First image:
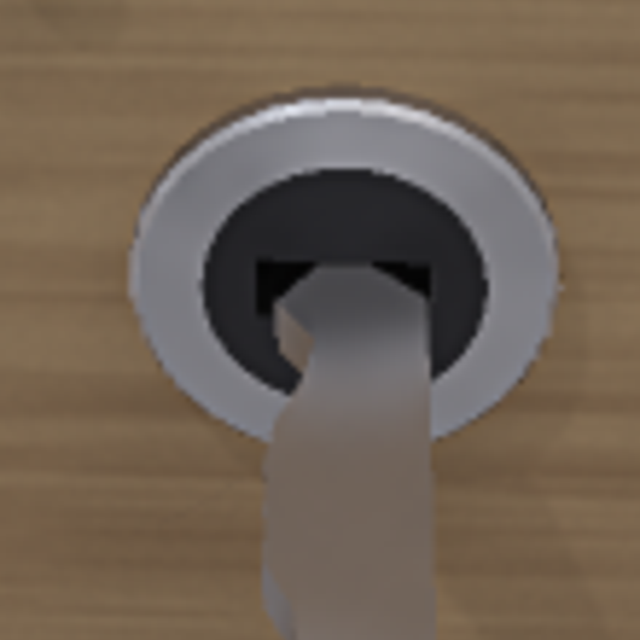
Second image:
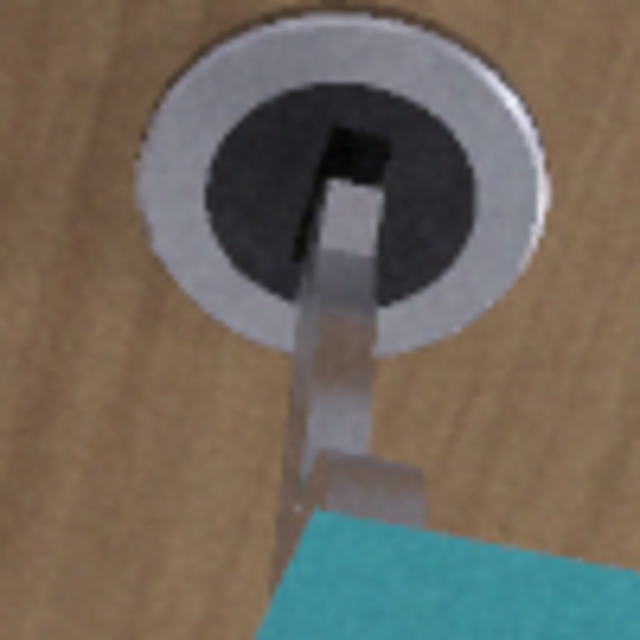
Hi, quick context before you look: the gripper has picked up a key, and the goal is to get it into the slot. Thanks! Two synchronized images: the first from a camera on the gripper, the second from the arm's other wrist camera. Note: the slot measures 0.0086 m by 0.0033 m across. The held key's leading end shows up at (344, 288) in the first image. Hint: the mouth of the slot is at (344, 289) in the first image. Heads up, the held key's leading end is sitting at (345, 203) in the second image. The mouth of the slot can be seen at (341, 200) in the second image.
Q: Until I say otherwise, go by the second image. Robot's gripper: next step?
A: Turn the key 2.2° clockwise, as seen from its back end. Then push it straight in.
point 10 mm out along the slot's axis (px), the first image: (340, 411)
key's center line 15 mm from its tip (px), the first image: (342, 481)
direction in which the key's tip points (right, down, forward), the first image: [0.00, -0.65, 0.76]
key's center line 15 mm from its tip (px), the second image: (331, 381)
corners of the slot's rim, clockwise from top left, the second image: (331, 123), (395, 139), (350, 274), (289, 259)
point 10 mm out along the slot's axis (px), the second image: (336, 313)
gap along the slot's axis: 0.2 mm
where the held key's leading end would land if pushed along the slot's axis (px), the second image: (345, 201)
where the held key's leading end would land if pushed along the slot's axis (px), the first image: (344, 286)
